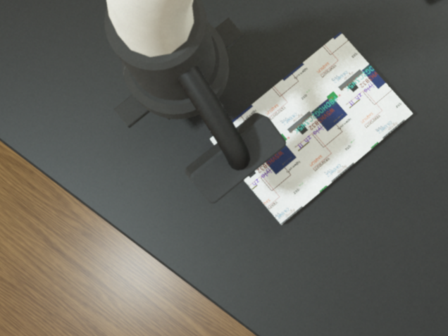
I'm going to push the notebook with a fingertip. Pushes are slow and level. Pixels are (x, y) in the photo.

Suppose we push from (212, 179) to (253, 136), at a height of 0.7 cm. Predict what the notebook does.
It slides, and turns clockwise by about 10° (seen from above).
